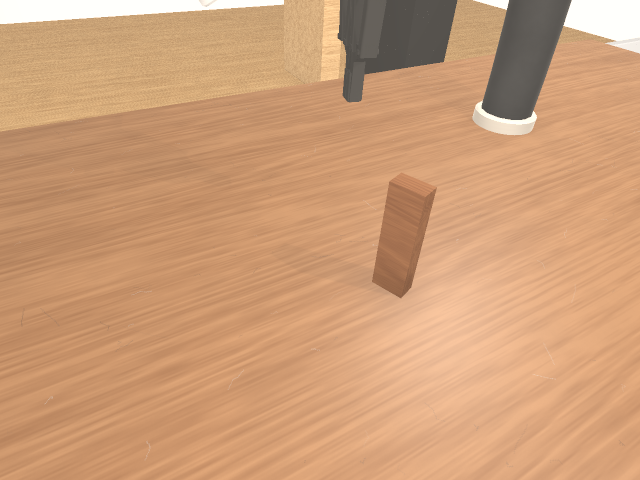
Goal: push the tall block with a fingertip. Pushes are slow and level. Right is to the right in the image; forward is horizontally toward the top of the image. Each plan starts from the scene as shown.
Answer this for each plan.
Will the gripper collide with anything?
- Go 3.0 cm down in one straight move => No.
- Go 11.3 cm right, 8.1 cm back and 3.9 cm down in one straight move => No.
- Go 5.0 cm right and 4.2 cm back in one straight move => No.
